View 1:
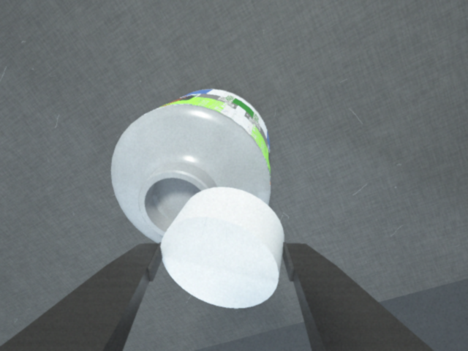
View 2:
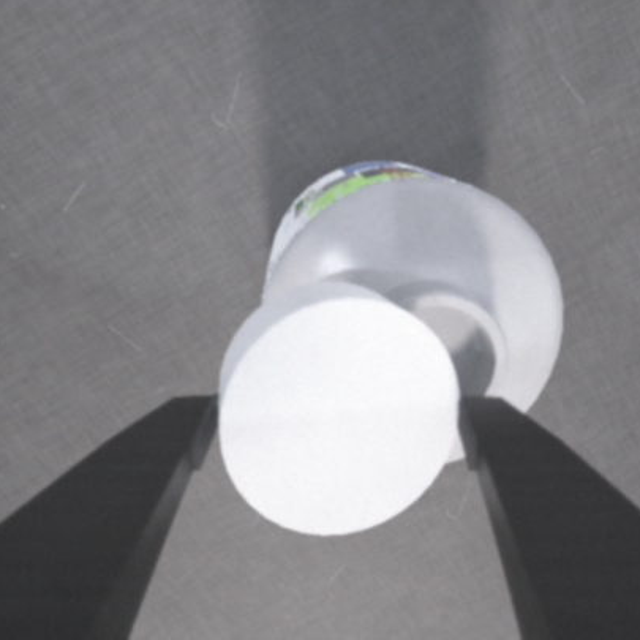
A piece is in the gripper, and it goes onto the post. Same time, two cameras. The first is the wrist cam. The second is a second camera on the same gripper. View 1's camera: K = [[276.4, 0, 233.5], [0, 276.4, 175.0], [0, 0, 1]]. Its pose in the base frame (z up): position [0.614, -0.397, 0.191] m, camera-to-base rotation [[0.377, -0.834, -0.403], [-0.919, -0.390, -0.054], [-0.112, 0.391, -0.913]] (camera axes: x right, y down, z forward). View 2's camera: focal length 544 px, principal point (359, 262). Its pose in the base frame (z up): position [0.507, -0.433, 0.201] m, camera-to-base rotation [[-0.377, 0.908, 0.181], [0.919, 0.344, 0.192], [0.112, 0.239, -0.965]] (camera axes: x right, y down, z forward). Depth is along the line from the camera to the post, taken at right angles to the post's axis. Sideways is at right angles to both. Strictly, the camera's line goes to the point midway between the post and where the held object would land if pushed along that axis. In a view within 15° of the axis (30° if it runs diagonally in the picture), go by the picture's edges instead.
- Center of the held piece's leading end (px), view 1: (230, 232)
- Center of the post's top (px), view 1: (176, 208)
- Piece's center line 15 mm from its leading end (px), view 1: (219, 260)
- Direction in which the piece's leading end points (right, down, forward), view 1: [0.25, -0.48, 0.84]
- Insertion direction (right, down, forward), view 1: [0.11, -0.39, 0.91]
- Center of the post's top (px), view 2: (434, 366)
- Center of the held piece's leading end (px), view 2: (325, 383)
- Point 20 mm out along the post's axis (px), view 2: (459, 411)
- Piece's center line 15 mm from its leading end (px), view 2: (342, 412)
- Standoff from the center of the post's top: 11.1 mm
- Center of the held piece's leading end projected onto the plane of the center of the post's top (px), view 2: (323, 360)
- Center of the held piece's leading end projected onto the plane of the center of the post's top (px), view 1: (234, 217)

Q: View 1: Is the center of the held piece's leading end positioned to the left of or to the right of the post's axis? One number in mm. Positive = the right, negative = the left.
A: +24.4

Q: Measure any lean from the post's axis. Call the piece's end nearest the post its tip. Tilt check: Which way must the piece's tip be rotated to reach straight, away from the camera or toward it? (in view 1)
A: The tip must be rotated 9° away from the camera.

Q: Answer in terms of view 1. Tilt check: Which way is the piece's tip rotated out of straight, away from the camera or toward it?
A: The tip is rotated 9° toward the camera.

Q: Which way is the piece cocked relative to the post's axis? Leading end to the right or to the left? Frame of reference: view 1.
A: Right

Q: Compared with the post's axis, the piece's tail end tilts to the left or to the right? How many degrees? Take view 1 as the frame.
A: Left, 6°
